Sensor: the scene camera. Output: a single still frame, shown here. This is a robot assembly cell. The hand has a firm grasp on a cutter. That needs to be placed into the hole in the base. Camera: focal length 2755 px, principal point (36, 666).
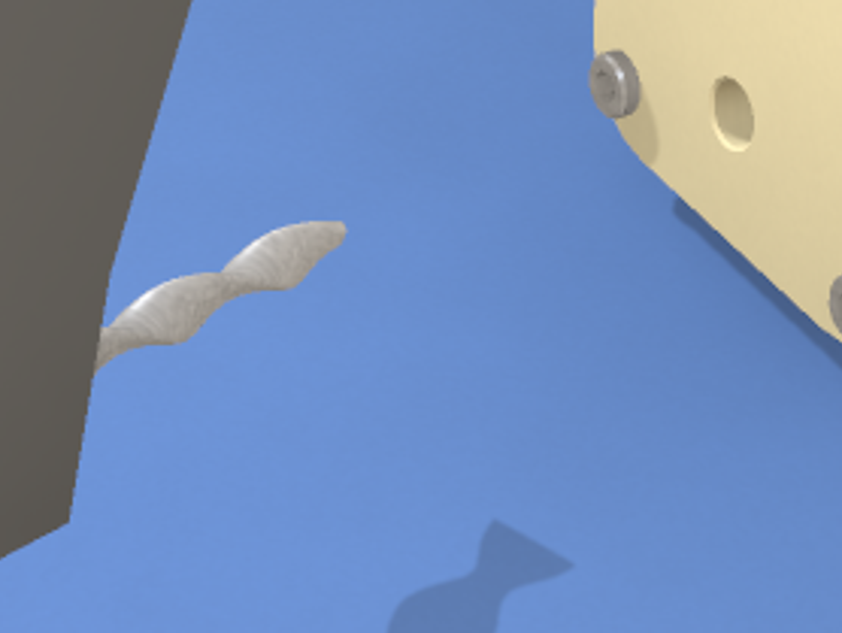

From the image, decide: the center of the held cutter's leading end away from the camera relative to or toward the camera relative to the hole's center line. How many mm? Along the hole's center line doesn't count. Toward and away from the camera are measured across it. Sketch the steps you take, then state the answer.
Leading end at (328, 237), hole at (730, 114)
Gap along the axis ≈ 39.7 mm
Pushed straight in, it lands at (754, 111)
Its miss has a component of 24.0 px toward the camera
Scale that way ≈ 6.87 px/mm
Offset = 24.0 / 6.87 = 3.5 mm
=> 3.5 mm toward
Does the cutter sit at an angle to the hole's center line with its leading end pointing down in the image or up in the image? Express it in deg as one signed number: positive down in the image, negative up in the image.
-7
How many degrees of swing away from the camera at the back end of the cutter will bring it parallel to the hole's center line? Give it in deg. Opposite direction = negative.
17
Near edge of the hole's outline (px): (749, 108)
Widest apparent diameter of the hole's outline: 69 px
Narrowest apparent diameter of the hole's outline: 39 px
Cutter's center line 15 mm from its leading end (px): (192, 303)
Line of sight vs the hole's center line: 57°
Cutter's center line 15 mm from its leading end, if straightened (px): (156, 288)
